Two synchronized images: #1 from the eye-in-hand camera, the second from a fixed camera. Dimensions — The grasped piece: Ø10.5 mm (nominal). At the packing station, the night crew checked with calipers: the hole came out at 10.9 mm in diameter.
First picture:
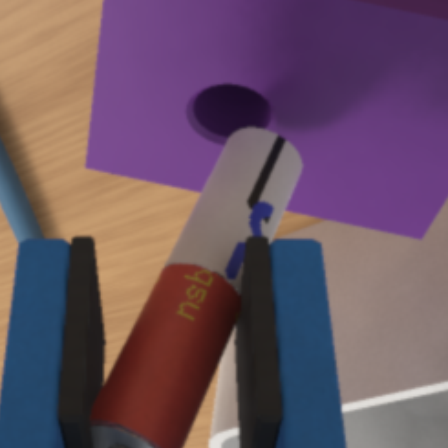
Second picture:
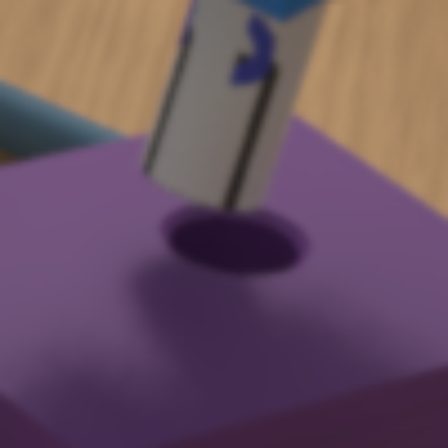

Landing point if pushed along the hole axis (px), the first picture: x=269, y=121
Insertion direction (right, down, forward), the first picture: [0.16, -0.76, 0.63]
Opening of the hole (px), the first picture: x=231, y=116
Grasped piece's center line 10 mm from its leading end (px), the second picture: x=238, y=70
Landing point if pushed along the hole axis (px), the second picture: x=190, y=253
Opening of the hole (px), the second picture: x=235, y=238
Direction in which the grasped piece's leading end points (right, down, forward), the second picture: [-0.30, 0.82, 0.48]
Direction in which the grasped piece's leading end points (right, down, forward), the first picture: [0.39, -0.69, 0.61]
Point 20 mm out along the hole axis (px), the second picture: x=269, y=11
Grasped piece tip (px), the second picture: x=200, y=187

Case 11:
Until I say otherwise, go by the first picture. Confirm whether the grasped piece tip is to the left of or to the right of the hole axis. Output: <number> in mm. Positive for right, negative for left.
5.2

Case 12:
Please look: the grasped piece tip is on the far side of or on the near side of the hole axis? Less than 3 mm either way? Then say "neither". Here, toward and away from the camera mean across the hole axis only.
neither
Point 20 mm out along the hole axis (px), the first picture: x=212, y=236
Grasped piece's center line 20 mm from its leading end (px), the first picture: x=210, y=272

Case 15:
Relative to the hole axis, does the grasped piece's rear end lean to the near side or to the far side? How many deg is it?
1° to the near side

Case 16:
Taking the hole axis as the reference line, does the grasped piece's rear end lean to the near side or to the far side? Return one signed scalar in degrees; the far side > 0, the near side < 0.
-1

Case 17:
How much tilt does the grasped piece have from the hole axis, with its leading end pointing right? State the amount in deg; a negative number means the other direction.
14

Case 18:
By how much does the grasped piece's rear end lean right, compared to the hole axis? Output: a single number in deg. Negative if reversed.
-14
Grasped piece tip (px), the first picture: x=265, y=154
